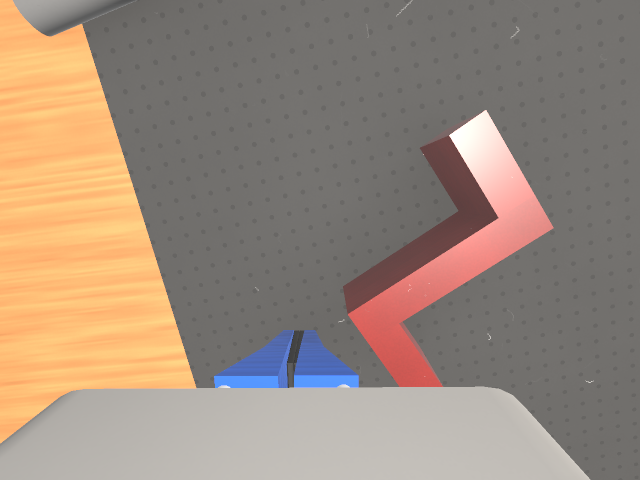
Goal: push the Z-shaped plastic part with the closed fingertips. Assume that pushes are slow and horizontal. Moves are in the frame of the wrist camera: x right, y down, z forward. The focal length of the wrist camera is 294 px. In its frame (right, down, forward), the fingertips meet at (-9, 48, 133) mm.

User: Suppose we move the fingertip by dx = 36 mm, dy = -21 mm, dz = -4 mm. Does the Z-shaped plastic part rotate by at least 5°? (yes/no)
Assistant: no
